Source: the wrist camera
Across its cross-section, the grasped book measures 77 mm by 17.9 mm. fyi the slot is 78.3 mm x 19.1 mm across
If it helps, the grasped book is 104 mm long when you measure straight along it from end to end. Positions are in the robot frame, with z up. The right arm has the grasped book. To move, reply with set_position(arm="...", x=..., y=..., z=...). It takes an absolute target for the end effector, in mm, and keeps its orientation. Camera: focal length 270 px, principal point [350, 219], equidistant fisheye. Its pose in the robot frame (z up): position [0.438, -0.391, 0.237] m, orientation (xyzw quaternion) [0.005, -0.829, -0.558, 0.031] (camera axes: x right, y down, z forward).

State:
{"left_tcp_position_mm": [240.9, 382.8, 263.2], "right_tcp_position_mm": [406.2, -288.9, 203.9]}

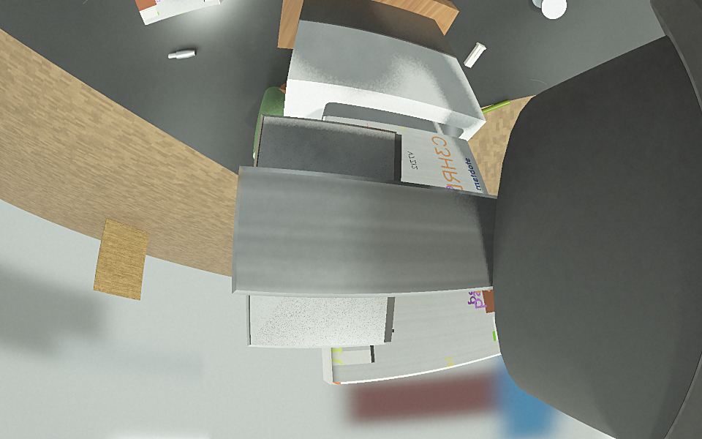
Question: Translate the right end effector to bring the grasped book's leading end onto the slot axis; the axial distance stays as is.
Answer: set_position(arm="right", x=405.2, y=-288.0, z=203.9)
